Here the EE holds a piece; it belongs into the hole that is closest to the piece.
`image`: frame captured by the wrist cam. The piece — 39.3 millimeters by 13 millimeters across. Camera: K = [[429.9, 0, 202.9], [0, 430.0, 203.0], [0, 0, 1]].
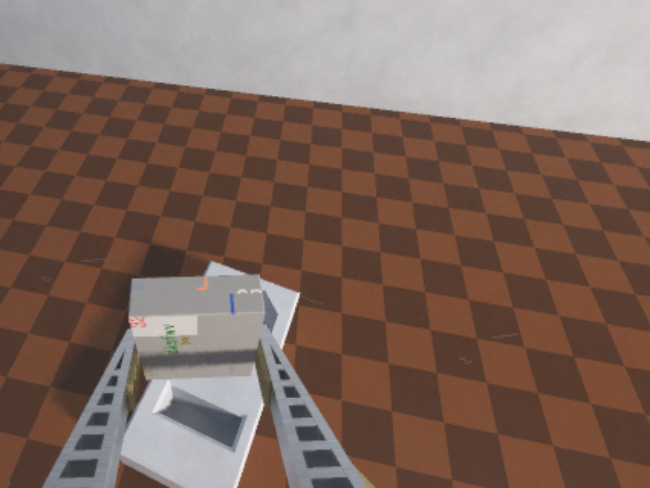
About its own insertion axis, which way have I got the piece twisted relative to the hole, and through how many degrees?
Counterclockwise, through 26 degrees.
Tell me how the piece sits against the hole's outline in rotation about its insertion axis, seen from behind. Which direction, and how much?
Counterclockwise, 26 degrees
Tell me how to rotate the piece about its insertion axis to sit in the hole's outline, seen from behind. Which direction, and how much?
Clockwise, 26 degrees
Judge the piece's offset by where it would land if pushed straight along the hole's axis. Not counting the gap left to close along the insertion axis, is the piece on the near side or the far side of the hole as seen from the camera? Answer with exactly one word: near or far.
near
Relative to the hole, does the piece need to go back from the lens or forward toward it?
Back from the lens, 1.1 mm.
